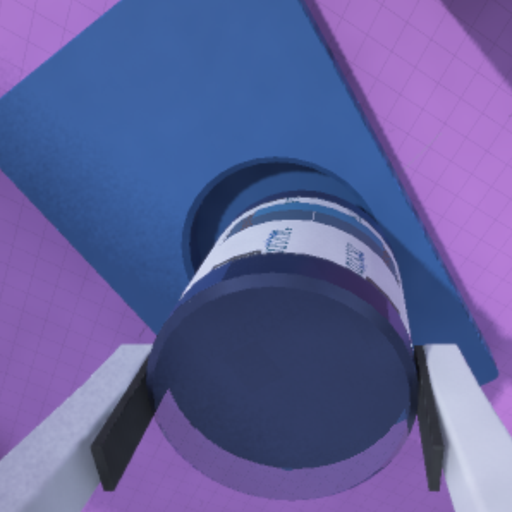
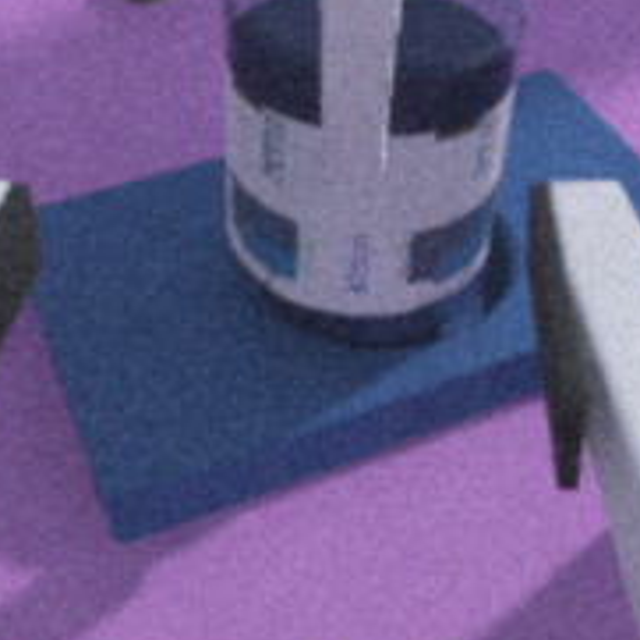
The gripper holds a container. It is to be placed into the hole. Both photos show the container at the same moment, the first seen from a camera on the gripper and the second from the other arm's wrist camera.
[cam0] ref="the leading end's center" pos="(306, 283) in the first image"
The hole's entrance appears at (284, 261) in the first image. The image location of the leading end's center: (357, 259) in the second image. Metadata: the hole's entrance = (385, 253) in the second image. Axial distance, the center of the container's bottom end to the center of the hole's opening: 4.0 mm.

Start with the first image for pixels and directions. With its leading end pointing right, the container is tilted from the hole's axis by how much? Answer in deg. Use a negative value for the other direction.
2
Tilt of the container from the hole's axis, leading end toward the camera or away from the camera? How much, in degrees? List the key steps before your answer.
Leading end at (306, 283)
50 mm back along its center line: (291, 361)
If it were straight, that would be at (296, 374)
The difference has a component of 12.2 px toward the camera
At about 3.3 px/mm, that's 12.2 / 3.3 = 3.7 mm
Its back end leans asin(3.7 / 50) = 4° that way, so its leading end points away from the camera
Final answer: 4° away
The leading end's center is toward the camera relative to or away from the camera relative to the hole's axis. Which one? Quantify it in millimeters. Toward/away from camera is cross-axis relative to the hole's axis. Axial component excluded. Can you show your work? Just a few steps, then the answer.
The first image: leading end at (306, 283), hole at (284, 261)
The second image: leading end at (357, 259), hole at (385, 253)
Let g be the gap along the axis, d the offset away from the first image's camera, and s the offset to the right in the first image
s ≈ 8.2 mm
In the first image it looks 5.2 mm out along the axis: 0.43 g + 0.9 d - 0.05 s = 5.2
In the second image it looks -1.3 mm out along the axis: 0.75 g + 0.2 d - 0.63 s = -1.3
Solving: g = 4.0 mm, d = 4.3 mm
Final answer: 4.3 mm away
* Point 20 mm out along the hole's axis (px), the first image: (278, 290)
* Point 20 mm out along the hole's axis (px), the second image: (384, 187)
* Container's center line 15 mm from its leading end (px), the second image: (361, 208)
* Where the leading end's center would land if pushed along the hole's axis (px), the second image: (357, 271)
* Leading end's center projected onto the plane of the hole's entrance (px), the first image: (307, 277)
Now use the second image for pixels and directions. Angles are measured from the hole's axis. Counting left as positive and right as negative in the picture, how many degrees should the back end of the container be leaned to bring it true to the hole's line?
5°
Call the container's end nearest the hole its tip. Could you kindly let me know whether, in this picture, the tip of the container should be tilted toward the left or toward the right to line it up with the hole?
The tip should be tilted toward the right.
